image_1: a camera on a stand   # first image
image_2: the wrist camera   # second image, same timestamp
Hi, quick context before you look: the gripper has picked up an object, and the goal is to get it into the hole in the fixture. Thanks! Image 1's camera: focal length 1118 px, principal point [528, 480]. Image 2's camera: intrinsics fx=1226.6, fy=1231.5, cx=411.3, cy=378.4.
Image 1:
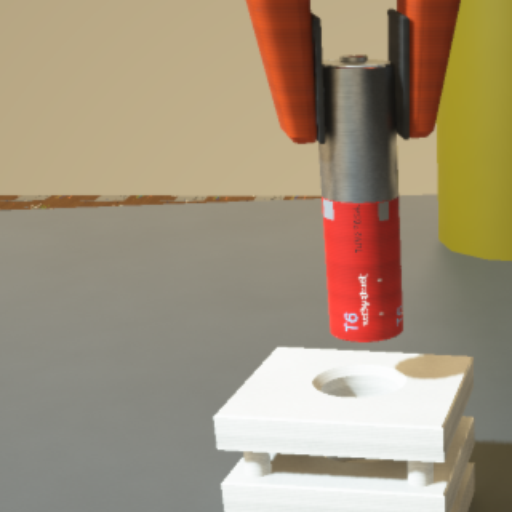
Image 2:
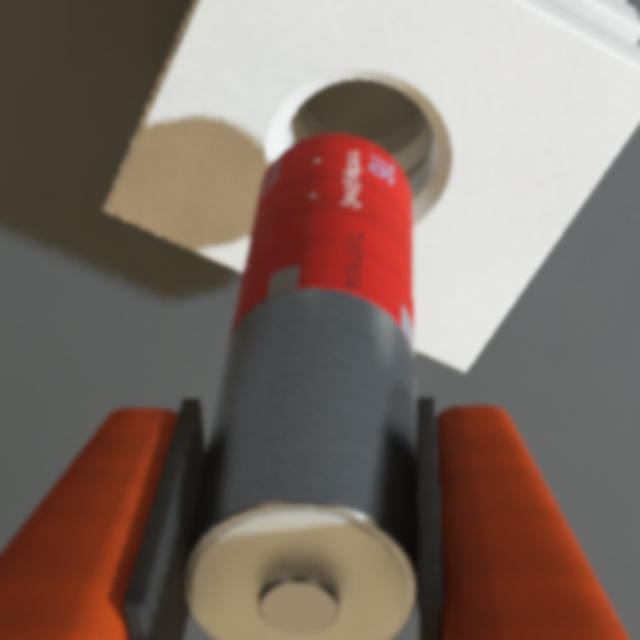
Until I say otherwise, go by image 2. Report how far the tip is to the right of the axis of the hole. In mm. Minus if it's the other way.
-2.0
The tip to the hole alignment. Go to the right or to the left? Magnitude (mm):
Right, 2.0 mm
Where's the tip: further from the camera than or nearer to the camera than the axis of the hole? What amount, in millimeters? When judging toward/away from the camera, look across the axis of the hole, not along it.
Nearer, 0.2 mm
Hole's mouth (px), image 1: [359, 380]
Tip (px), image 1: [367, 331]
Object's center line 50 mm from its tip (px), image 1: [353, 62]
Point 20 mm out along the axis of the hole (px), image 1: [354, 283]
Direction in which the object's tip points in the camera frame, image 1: [-0.02, 0.90, 0.44]
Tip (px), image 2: [335, 203]
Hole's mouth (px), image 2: [359, 158]
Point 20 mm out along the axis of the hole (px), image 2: [353, 260]
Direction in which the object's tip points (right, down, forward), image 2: [-0.01, -0.58, 0.81]
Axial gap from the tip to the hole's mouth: 10.2 mm
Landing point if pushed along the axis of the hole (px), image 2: [340, 155]
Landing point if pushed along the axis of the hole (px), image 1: [369, 380]
